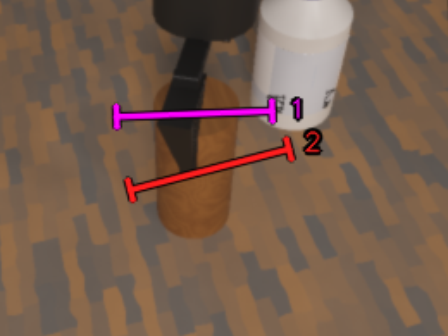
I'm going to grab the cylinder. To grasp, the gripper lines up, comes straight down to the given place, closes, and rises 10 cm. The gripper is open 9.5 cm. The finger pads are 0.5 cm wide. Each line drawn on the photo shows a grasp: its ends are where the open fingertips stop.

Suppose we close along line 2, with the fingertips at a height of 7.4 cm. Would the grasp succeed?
No
